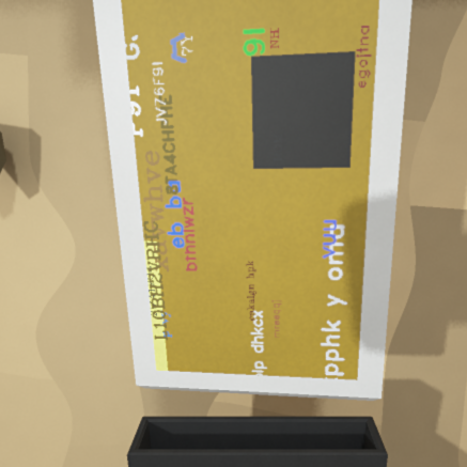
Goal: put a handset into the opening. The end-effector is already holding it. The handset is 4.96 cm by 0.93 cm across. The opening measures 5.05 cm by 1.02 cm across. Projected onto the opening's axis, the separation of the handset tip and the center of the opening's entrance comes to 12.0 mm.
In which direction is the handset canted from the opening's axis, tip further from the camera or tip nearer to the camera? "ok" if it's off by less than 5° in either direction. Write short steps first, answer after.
If it were straight, the handset would be seen about 60° from end-on
It's seen about 62° from end-on
Its back end leans 62 - 60 = 2° further from the camera, so its tip points nearer to the camera
Answer: ok

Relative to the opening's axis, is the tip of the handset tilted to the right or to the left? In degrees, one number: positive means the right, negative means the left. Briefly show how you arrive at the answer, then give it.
Tip at (257, 386)
50 mm back along its center line: (252, 132)
If it were straight, that would be at (257, 131)
The difference has a component of 4.8 px to the left
At about 5.75 px/mm, that's 4.8 / 5.75 = 0.8 mm
Its back end leans asin(0.8 / 50) = 1° that way, so its tip points to the right
Answer: 1

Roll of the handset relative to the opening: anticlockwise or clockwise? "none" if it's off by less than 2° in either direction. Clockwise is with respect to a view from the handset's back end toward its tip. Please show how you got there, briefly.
Across its tip, its midline runs from (150, 381) to (371, 392)
Matched to the opening, that would run from (146, 388) to (369, 385)
So it's rolled about 8° clockwise
Answer: clockwise

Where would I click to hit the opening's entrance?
(257, 433)

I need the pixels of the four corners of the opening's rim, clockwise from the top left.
(148, 420), (366, 420), (377, 447), (137, 447)

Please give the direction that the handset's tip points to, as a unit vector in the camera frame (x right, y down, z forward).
[0.02, 0.95, 0.32]
